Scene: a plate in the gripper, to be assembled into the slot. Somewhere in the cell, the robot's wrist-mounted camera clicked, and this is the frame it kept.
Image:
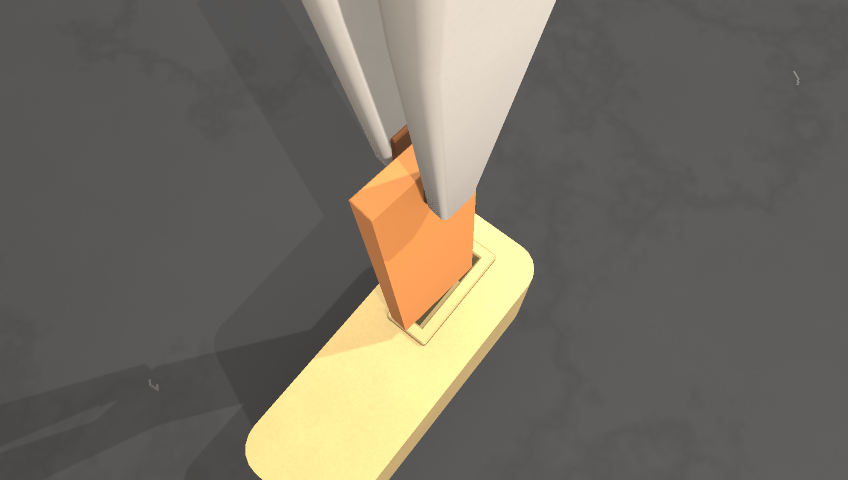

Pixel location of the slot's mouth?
x=442, y=284
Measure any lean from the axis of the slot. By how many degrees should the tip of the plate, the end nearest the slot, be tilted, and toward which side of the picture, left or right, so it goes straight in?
2° to the left
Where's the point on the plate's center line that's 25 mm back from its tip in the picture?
x=428, y=260
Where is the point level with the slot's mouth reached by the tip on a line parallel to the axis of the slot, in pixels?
x=432, y=296
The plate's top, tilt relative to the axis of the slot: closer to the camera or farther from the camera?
closer
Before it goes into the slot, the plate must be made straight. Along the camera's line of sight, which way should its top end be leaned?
Away from the camera
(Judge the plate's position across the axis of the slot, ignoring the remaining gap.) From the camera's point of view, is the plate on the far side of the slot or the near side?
The near side
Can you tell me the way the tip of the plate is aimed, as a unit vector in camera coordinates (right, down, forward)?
[0.05, 0.36, 0.93]
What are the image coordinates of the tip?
x=432, y=292
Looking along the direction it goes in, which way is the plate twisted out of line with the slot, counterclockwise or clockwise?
It's twisted 7° clockwise out of line.
